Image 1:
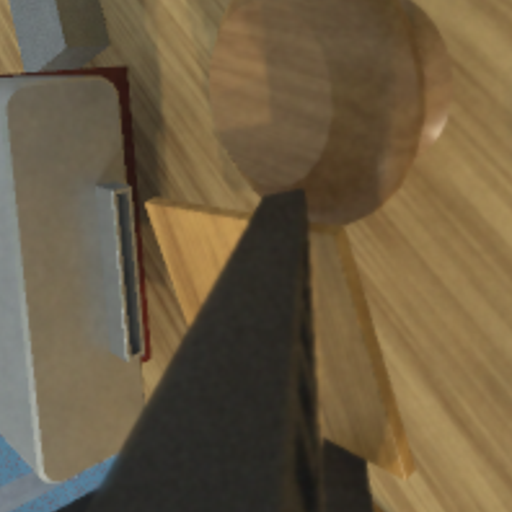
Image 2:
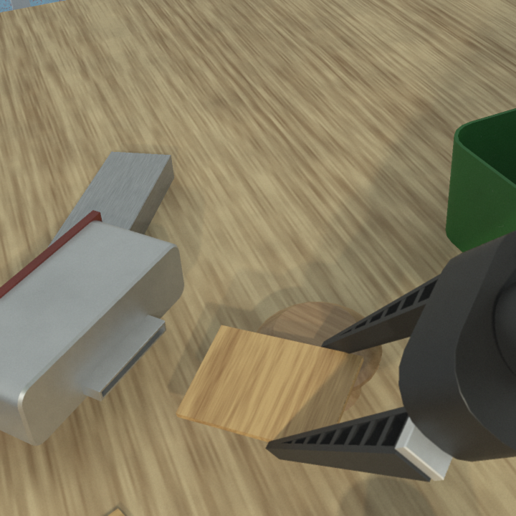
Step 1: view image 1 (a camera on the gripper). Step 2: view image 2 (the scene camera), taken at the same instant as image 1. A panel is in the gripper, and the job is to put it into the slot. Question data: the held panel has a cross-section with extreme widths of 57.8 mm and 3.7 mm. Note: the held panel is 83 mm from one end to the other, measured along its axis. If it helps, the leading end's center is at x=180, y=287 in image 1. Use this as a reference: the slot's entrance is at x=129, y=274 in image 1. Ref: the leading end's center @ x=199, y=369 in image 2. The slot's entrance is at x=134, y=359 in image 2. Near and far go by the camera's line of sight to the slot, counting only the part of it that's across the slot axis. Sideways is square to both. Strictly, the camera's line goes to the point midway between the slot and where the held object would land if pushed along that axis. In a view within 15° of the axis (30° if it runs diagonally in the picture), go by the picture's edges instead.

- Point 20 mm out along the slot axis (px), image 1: x=159, y=287
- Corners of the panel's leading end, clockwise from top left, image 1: x=143, y=202, x=154, y=197, x=214, y=366, x=204, y=373
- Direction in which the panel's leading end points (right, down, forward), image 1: [-0.65, 0.03, 0.76]
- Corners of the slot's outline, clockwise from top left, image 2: x=164, y=324, x=165, y=330, x=102, y=397, x=101, y=392
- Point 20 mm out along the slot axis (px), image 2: x=164, y=371
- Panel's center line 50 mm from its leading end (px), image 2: x=285, y=390
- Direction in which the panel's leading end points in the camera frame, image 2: [-0.90, -0.16, 0.41]
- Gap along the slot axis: 40 mm
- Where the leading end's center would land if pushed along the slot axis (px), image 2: x=140, y=347
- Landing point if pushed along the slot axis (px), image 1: x=116, y=260
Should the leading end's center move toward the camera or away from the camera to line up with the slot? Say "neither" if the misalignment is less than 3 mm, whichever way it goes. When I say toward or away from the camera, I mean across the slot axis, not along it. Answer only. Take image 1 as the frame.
Away
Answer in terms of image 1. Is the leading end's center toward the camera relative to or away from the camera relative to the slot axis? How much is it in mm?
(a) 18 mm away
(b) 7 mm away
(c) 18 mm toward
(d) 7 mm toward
d
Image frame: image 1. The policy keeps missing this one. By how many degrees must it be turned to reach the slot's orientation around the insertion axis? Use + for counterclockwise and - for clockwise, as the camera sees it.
-13.2°
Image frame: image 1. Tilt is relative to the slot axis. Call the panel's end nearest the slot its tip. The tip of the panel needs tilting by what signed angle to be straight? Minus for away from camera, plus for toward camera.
+5.7°
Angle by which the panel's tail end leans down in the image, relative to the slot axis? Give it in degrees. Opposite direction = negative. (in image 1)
-1.3
